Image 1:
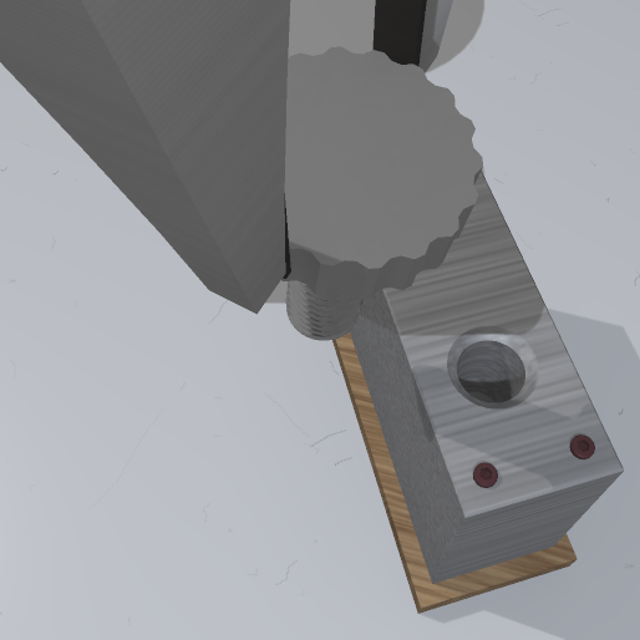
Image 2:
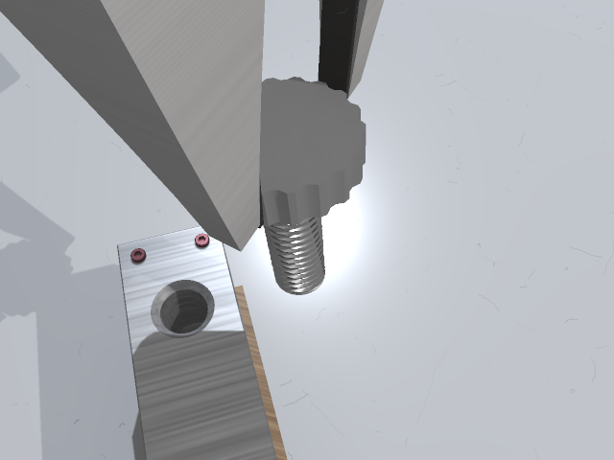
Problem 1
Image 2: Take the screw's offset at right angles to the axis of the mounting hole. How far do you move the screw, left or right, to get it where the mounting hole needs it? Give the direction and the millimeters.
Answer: 29.5 mm left

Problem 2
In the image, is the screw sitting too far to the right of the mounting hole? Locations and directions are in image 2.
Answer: Yes

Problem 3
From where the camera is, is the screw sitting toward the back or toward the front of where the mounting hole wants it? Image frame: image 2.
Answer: front

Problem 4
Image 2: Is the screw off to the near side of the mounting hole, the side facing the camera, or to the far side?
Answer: near

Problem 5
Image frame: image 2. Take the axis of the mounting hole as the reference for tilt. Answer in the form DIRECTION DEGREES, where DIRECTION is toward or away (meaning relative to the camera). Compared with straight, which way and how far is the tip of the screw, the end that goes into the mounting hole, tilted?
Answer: toward 7.6

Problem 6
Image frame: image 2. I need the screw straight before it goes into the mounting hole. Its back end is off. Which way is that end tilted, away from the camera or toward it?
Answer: Away from the camera.

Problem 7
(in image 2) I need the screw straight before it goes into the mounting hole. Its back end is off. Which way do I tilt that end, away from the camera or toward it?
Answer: Toward the camera.

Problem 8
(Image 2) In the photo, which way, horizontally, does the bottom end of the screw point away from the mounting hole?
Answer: Right

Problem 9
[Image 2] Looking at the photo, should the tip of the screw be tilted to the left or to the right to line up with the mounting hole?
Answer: To the left.

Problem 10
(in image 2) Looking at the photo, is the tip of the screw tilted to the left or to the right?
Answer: To the right.
